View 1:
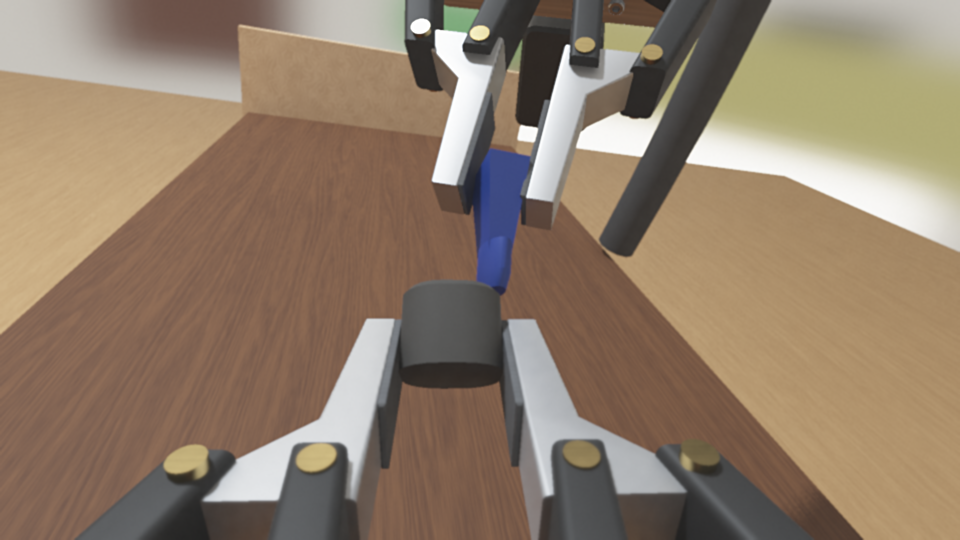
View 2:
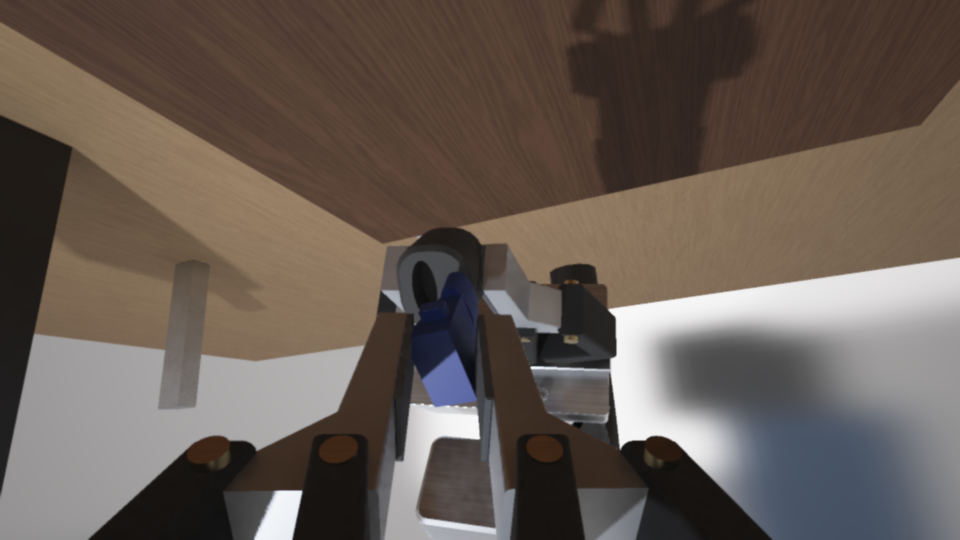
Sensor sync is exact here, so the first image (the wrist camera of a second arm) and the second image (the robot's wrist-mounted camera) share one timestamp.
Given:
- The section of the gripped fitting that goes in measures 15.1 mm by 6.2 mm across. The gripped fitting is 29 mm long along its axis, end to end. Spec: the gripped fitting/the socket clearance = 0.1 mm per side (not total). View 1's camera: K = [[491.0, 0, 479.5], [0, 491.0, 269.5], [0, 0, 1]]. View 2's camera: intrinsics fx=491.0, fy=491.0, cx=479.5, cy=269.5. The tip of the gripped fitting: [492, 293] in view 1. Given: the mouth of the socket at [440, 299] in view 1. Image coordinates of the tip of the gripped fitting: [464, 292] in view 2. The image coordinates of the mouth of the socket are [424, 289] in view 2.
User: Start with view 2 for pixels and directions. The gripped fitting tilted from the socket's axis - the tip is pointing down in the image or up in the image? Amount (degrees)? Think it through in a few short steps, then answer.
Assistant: Tip at [464, 292]
20 mm back along its center line: [449, 342]
If it were straight, that would be at [441, 331]
The difference has a component of 10.6 px down in the image
At about 4.32 px/mm, that's 10.6 / 4.32 = 2.5 mm
Its rear end leans asin(2.5 / 20) = 7° that way, so its tip points up in the image
Answer: Up, 7°

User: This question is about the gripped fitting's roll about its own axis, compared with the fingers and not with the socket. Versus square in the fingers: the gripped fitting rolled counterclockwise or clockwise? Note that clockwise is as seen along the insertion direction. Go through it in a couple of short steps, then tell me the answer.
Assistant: Across its tip, its midline runs from [455, 294] to [474, 290]
Square in the fingers, that would run from [455, 291] to [474, 293]
So it's rolled about 21° counterclockwise
Answer: Counterclockwise

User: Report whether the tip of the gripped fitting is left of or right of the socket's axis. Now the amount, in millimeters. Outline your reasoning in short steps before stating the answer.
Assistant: Tip at [464, 292], socket at [424, 289]
Gap along the axis ≈ 1.5 mm
Pushed straight in, it lands at [466, 289]
Its miss has a component of 42.0 px right
Scale that way ≈ 3.94 px/mm
Offset = 42.0 / 3.94 = 10.7 mm
Answer: Right, 10.7 mm

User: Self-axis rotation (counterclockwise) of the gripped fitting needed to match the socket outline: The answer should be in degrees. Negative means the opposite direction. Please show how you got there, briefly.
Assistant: Across its tip, its midline runs from [455, 294] to [474, 290]
Matched to the socket, that would run from [455, 292] to [474, 292]
So it's rolled about 12° counterclockwise
Answer: -12

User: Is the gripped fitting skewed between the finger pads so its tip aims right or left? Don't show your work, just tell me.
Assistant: Right

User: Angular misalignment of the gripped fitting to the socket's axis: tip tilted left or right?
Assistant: Left

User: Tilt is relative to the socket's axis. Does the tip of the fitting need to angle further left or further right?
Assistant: Further right
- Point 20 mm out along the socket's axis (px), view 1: [442, 216]
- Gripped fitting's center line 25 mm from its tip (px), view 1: [498, 185]
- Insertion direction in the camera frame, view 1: [0.02, 0.91, -0.42]
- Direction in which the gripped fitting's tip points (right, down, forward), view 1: [-0.06, 0.95, -0.30]
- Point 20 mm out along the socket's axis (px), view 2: [394, 327]
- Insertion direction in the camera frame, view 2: [0.21, -0.36, 0.91]
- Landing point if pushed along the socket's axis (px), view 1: [492, 299]
